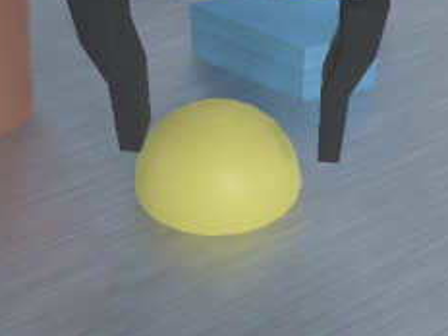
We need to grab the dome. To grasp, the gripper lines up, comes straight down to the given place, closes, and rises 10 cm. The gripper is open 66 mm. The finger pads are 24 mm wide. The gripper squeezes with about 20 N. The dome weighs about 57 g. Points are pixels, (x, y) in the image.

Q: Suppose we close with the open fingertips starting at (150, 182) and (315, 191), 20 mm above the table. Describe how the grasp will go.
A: A finger hits the dome on the way in.
